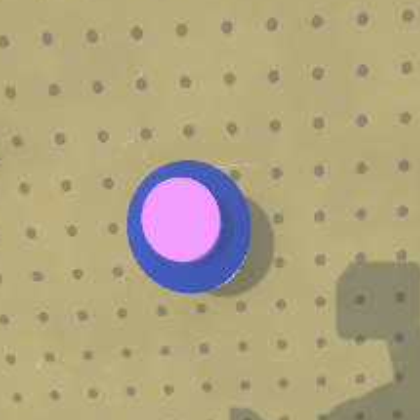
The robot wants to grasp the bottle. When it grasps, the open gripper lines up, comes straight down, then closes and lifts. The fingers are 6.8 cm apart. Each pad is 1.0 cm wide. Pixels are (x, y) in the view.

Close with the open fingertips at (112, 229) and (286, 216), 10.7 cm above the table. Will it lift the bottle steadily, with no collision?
Yes
